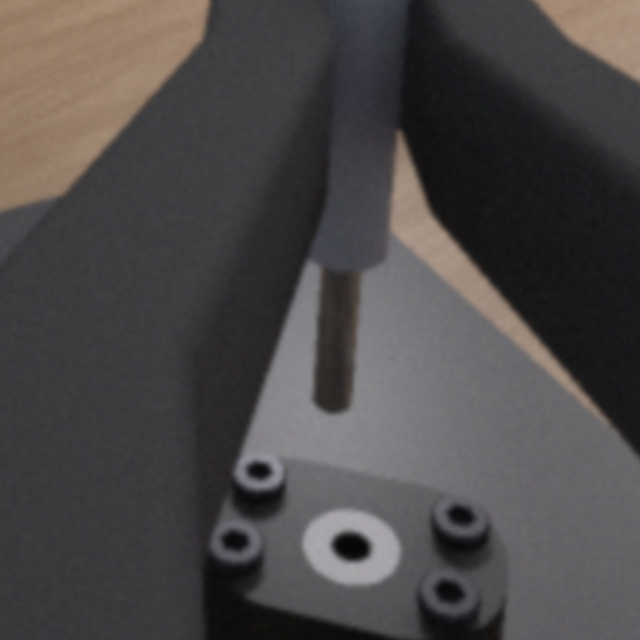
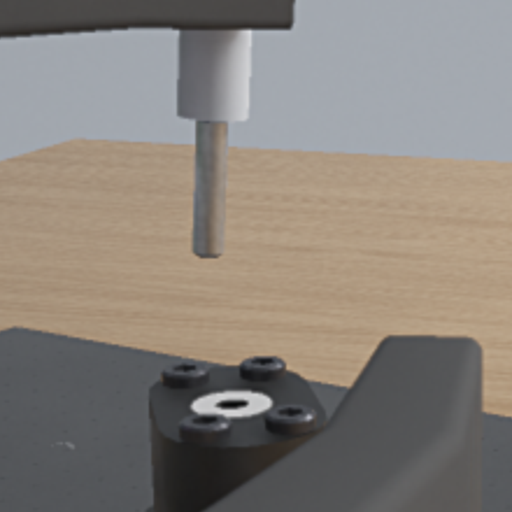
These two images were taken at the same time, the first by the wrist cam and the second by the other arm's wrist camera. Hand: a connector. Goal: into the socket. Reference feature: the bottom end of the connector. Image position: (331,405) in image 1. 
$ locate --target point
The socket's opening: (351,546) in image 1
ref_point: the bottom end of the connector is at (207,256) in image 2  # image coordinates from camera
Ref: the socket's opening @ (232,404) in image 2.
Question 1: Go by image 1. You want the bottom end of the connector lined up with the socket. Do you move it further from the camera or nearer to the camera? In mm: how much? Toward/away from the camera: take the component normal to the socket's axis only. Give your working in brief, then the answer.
Image 1: tip at (331,405), socket at (351,546)
Image 2: tip at (207,256), socket at (232,404)
Let g be the gap along the axis, d the offset away from image 1's camera, and s the offset to the right in image 1
s ≈ -2.7 mm
In image 1 it looks 12.6 mm out along the axis: 0.71 g + 0.7 d + 0.01 s = 12.6
In image 2 it looks -2.3 mm across the axis (right is positive): 0.96 d + 0.28 s = -2.3
Solving: g = 19.4 mm, d = -1.6 mm
Answer: 1.6 mm further

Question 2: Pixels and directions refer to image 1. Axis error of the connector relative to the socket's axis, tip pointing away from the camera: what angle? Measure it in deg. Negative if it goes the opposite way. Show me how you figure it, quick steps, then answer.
If it were straight, the connector would be seen about 50° from end-on
It's seen about 54° from end-on
Its upper end leans 54 - 50 = 4° further from the camera, so its tip points nearer to the camera
Answer: -4
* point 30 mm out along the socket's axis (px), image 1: (363,309)
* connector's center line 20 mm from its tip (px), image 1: (344,228)
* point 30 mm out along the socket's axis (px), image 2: (223,176)
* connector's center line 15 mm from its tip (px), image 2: (211,139)
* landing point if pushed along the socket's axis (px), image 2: (213,400)
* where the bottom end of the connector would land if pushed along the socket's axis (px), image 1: (325,556)
